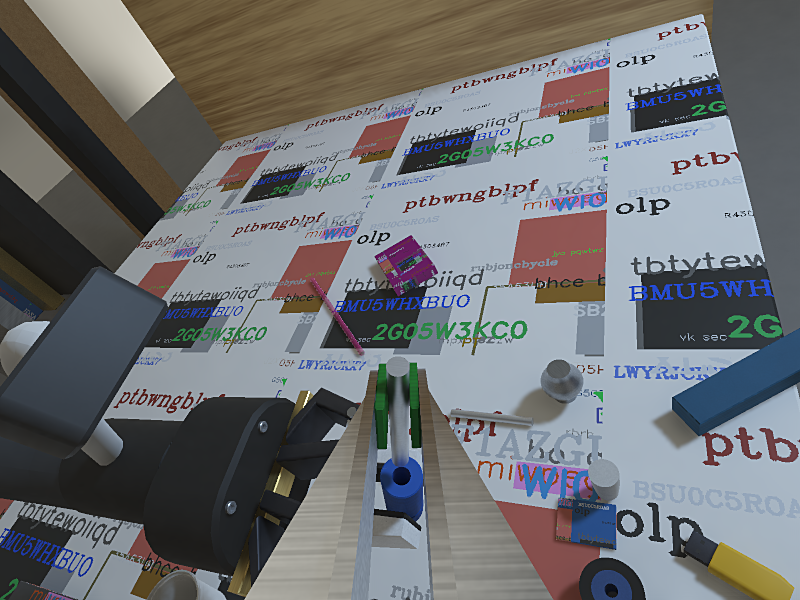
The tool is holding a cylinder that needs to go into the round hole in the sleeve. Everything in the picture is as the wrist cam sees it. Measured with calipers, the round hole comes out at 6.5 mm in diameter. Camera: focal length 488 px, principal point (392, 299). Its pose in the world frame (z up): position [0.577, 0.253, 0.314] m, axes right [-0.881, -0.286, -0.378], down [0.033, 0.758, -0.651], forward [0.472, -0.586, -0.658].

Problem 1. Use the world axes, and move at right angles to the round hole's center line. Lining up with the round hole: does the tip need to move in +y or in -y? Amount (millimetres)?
+y, 2.8 mm
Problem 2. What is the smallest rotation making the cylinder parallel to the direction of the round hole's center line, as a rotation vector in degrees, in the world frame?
[-1, 1, 0]
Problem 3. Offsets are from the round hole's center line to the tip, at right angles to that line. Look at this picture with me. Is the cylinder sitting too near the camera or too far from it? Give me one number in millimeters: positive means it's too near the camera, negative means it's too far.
-2.9 mm
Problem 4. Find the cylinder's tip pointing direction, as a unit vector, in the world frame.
[0.37, 0.02, -0.93]
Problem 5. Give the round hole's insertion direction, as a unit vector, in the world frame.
[0.34, 0.00, -0.94]
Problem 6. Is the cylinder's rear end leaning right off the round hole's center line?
Yes
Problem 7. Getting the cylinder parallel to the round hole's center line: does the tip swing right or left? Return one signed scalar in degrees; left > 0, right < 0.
-2
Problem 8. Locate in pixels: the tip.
(400, 458)
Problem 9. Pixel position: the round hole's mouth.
(401, 475)
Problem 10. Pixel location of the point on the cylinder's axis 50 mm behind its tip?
(398, 385)
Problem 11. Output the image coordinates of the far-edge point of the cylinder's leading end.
(399, 450)
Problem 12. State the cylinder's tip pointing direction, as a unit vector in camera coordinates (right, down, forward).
[0.02, 0.63, 0.77]
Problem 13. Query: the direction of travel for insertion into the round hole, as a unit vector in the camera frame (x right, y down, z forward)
[0.05, 0.62, 0.78]
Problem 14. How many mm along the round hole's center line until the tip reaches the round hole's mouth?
8.7 mm
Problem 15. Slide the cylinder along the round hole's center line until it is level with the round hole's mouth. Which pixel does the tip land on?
(401, 467)
